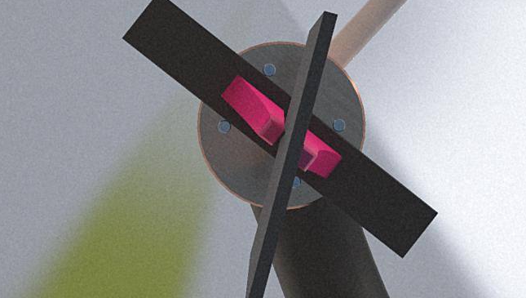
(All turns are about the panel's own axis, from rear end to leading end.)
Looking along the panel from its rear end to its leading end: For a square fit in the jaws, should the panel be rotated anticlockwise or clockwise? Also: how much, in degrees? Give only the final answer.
23° anticlockwise
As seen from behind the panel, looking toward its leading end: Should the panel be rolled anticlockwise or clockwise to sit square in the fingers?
Anticlockwise
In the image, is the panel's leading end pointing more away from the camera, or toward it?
Toward
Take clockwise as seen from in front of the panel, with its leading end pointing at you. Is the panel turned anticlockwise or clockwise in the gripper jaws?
Anticlockwise
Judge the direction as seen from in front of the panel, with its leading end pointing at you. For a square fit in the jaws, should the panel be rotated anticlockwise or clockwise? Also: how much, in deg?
23° clockwise
